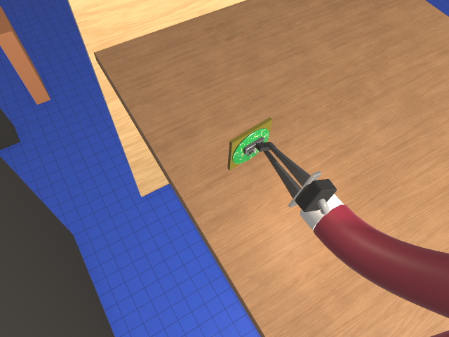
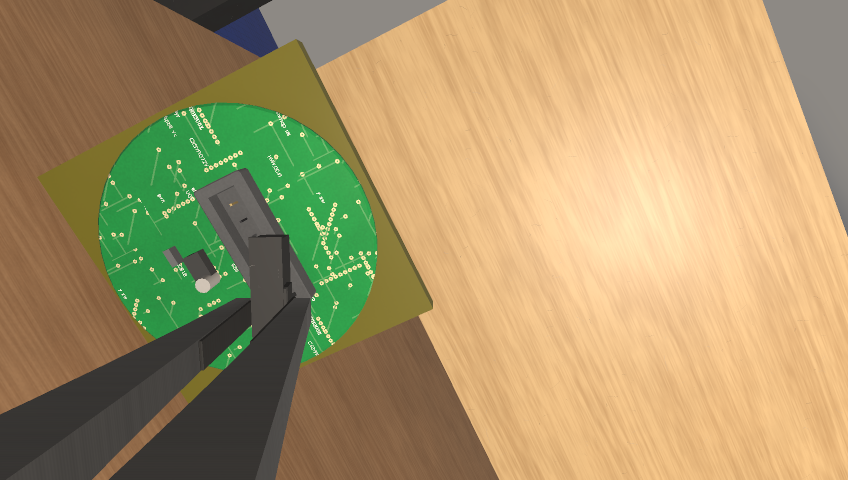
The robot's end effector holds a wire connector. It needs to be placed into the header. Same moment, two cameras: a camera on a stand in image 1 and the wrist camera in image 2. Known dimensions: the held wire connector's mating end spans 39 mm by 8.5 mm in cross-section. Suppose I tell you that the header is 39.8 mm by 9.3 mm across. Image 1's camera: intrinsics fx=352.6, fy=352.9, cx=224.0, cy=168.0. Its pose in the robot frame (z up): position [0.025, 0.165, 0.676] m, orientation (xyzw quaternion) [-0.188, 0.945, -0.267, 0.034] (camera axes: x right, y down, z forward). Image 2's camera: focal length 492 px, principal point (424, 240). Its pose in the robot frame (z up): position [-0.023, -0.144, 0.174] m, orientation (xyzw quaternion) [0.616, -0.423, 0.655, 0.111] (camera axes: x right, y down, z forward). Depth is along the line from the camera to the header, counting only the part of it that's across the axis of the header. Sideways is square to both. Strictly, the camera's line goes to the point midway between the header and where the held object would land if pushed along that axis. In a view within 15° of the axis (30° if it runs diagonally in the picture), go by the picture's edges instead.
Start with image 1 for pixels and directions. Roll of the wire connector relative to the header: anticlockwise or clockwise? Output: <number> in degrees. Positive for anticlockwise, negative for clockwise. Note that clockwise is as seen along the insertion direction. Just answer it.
-26
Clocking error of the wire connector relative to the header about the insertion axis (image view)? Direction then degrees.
CW 26 deg
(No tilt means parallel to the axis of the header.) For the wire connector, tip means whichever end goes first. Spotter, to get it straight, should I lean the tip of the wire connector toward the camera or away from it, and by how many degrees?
Toward the camera, 11°
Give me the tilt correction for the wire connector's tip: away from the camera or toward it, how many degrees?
Toward the camera, 11°
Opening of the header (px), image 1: (254, 146)
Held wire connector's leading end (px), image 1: (262, 144)
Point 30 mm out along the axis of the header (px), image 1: (264, 157)
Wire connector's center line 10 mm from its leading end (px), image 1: (265, 147)
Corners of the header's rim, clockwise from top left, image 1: (247, 150), (262, 140), (262, 143), (246, 153)
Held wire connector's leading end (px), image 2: (277, 296)
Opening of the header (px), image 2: (253, 247)
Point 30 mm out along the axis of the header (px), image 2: (213, 278)
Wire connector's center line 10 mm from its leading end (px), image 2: (271, 303)
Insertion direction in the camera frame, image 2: [0.01, -0.25, 0.97]
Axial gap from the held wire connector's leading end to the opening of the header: 4 mm
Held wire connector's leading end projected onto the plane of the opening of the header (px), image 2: (281, 291)
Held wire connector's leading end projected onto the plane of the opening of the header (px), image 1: (261, 142)
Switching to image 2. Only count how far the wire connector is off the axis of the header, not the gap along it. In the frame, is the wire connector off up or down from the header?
down
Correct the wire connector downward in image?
No
